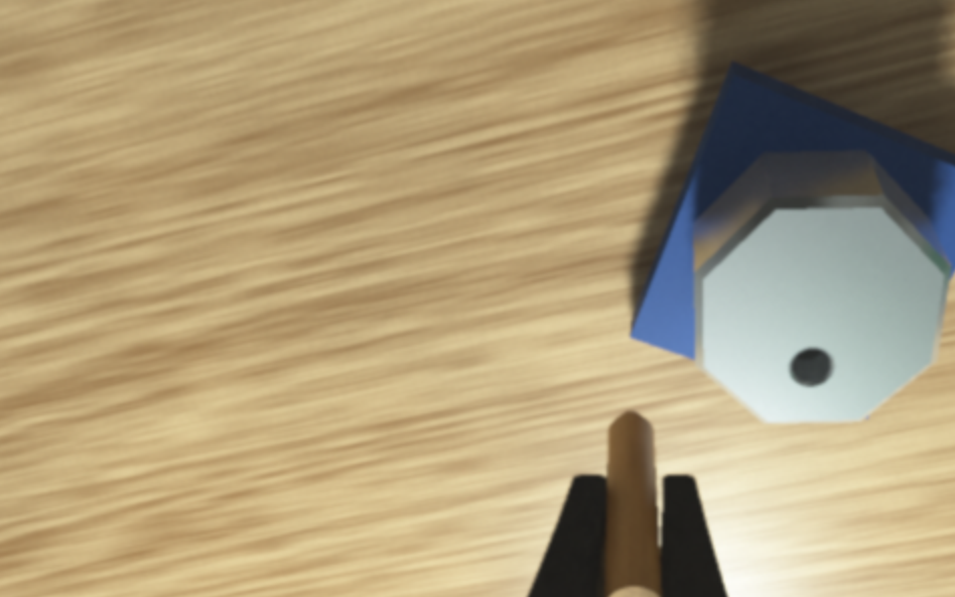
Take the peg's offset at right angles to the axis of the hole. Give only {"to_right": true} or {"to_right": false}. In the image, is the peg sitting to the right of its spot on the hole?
{"to_right": false}
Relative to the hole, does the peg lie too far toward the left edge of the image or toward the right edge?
It lies too far toward the left edge.
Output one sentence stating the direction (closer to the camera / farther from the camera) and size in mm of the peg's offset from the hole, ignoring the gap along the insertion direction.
The peg is 26.4 mm closer to the camera.
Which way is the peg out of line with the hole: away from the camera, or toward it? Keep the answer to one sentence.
It is out of line toward the camera.
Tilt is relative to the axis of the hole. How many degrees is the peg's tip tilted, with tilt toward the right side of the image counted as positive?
-3.1°
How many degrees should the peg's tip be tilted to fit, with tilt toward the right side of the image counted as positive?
3.1°
